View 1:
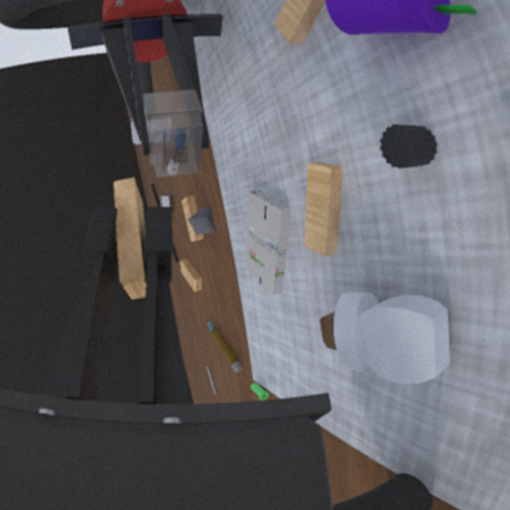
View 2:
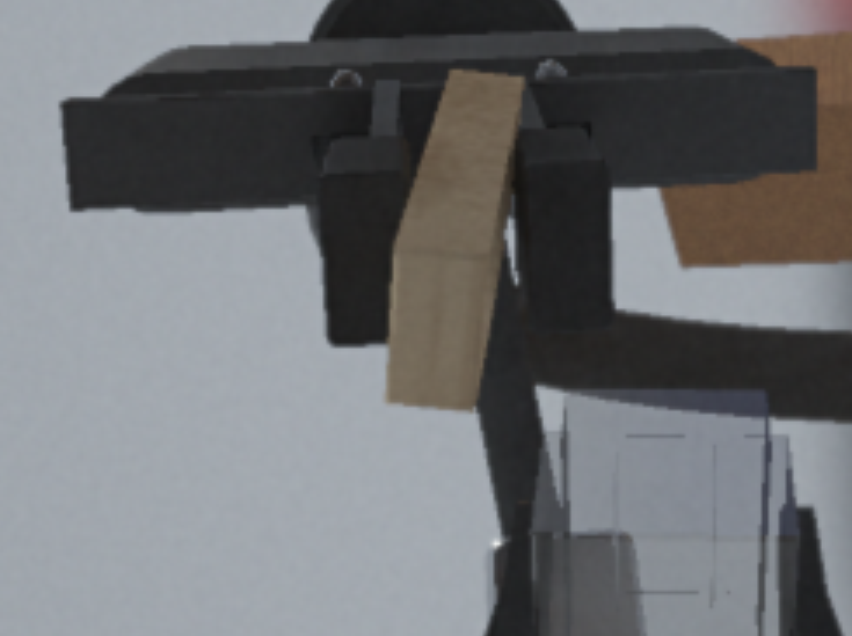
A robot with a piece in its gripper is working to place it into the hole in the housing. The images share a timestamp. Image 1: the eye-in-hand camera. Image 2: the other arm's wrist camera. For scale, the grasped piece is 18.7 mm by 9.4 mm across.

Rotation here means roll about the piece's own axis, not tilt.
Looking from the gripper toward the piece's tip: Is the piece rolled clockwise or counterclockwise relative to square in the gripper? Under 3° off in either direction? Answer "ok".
Counterclockwise
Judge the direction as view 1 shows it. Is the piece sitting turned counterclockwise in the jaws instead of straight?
Yes
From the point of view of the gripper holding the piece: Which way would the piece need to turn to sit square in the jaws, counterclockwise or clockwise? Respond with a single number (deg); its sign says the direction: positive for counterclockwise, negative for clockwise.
-6
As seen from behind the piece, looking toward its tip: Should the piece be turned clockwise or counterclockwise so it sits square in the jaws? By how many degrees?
Clockwise, 6°
